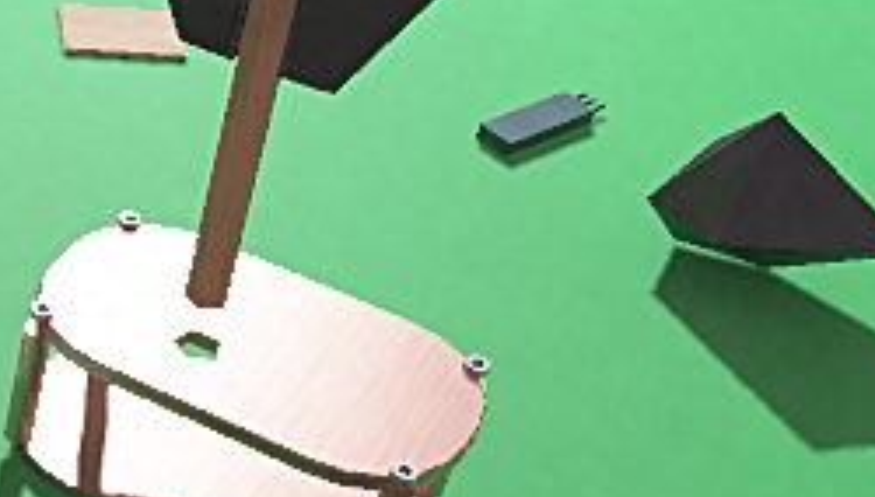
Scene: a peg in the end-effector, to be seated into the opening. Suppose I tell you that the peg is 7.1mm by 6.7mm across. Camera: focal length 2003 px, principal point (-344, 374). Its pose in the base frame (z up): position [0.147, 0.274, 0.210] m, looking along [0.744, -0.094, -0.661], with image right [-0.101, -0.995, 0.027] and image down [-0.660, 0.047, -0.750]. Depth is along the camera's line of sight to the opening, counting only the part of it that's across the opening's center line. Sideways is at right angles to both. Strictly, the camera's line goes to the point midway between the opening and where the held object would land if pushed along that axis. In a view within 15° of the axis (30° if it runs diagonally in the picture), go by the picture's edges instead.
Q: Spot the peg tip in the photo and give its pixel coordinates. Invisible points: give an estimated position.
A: (206, 299)
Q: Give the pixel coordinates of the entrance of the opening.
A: (198, 345)
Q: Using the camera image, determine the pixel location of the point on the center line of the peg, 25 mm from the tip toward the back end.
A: (236, 173)
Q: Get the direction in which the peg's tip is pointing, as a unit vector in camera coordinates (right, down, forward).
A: [-0.01, 0.76, 0.65]
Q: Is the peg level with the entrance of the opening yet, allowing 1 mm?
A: no
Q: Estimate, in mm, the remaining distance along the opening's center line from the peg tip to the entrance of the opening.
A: 10.9 mm
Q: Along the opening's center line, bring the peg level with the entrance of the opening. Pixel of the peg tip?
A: (193, 350)
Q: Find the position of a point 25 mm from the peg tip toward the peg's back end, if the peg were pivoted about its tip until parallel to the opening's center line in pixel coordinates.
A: (240, 174)
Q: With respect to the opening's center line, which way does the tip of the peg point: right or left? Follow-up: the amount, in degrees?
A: 1° right
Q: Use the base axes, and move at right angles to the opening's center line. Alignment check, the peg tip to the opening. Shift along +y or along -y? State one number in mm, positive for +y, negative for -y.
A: -1.1
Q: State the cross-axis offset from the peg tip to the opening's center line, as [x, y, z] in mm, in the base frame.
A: [1.0, -1.1, 0.0]
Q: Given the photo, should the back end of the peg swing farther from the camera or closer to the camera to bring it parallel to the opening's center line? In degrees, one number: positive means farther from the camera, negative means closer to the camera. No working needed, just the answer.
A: 0
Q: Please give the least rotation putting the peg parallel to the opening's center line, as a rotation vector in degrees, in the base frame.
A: [1, -1, 0]
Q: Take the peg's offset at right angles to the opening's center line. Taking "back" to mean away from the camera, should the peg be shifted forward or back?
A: back
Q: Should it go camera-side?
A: No.
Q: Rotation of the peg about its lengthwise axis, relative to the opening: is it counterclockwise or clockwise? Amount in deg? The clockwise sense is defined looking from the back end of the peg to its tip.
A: Can't tell exactly from this view: somewhere between 17° clockwise and 15° counterclockwise. A closer look or another angle would help.
